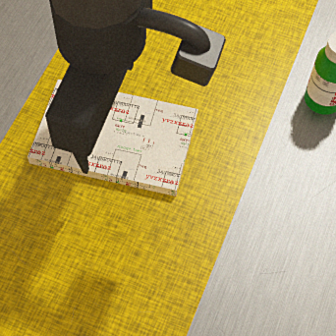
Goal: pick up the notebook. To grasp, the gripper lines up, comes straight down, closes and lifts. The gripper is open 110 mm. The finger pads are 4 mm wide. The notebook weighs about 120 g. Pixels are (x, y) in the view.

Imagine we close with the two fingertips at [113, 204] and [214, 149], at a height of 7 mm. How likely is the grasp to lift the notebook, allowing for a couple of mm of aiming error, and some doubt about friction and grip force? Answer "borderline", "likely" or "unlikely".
unlikely
